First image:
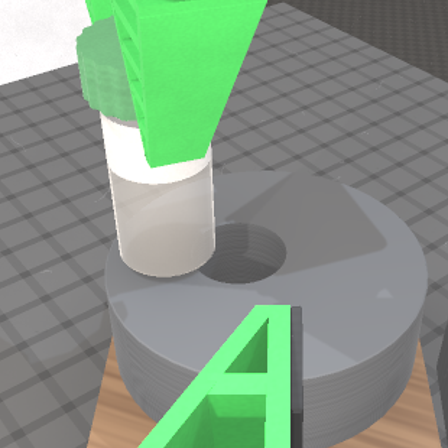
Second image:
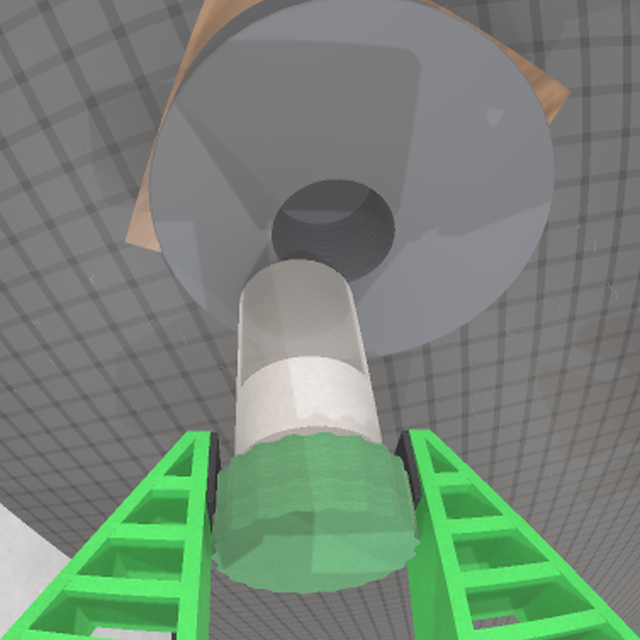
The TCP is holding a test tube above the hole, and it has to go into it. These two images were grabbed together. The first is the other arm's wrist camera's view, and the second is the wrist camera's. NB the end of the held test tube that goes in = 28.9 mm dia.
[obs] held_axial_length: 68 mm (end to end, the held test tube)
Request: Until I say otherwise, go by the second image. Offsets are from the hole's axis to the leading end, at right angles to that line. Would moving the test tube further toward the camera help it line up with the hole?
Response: Yes
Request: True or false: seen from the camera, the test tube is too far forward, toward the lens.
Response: False
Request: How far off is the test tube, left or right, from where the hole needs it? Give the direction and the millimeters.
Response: 11.7 mm left
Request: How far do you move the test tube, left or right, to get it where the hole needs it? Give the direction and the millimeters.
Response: 11.7 mm right
